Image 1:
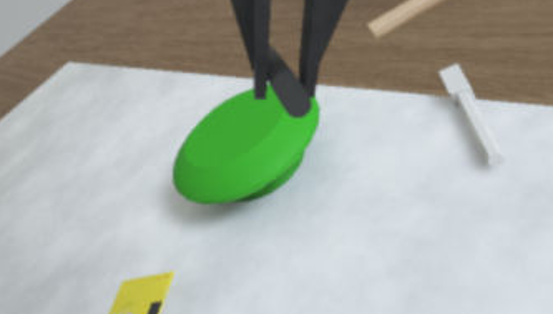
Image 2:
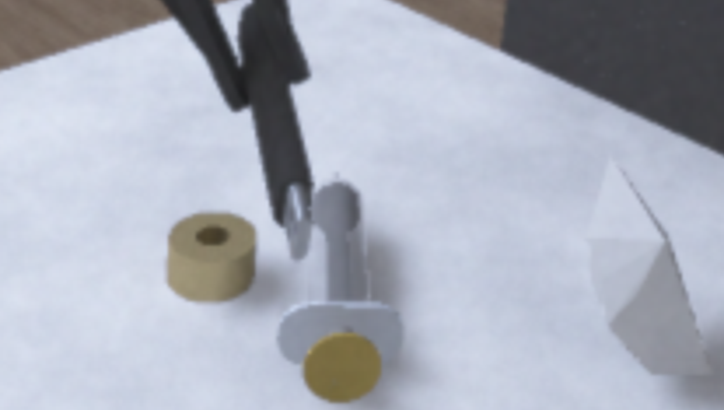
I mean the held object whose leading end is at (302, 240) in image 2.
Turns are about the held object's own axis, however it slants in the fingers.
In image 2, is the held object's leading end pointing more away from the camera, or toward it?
toward

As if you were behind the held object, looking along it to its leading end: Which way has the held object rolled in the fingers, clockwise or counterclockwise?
counterclockwise
